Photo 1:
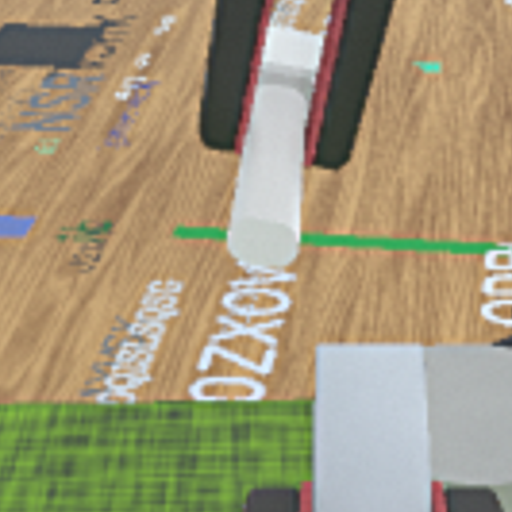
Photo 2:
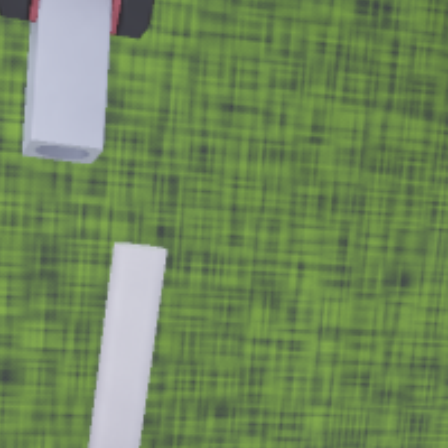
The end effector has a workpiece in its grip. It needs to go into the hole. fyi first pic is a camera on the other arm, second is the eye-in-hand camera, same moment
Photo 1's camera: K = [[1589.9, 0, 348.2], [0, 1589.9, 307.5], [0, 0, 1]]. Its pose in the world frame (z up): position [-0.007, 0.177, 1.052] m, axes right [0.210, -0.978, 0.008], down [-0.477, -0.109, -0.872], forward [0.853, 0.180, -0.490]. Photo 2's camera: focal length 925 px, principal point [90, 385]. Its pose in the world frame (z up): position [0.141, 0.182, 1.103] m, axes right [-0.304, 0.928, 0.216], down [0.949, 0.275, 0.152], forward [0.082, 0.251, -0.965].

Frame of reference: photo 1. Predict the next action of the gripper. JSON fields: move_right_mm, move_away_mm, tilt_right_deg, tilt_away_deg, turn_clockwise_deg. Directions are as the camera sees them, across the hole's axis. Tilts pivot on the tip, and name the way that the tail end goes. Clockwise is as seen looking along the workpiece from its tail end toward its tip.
{"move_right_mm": 10.8, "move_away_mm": 5.4, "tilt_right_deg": 0, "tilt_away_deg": -19, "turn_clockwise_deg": 11}
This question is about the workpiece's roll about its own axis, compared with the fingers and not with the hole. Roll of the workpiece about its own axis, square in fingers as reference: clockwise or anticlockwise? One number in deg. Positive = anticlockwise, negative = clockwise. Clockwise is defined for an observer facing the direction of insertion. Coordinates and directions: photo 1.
-1
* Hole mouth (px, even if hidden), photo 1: [369, 374]
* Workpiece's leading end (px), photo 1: [263, 243]
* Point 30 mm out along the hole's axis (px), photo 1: [366, 192]
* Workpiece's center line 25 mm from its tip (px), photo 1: [271, 172]
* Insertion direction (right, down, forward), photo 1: [0.00, 0.64, -0.77]
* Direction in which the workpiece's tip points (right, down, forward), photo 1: [0.01, 0.36, -0.93]
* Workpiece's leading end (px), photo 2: [140, 246]
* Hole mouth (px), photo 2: [61, 152]
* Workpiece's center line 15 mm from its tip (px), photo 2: [126, 352]
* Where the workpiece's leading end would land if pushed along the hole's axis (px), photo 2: [146, 150]
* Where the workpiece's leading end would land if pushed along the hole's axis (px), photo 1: [257, 329]
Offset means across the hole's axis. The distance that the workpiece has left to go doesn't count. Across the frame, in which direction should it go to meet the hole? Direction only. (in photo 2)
left
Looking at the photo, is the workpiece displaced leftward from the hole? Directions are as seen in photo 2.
No
